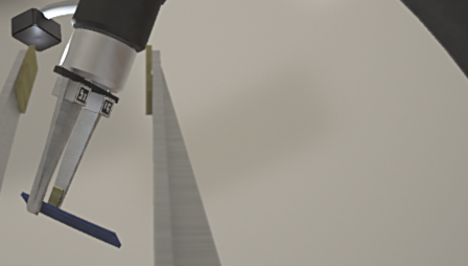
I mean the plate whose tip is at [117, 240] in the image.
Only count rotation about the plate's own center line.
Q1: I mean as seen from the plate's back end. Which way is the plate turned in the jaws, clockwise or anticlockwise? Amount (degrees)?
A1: 29.3° anticlockwise
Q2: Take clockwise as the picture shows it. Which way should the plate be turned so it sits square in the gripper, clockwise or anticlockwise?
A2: Anticlockwise
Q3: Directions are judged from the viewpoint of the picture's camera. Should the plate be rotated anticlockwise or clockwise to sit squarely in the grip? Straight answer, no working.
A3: Anticlockwise
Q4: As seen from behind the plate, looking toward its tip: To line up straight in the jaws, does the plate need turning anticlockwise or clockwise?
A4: Clockwise
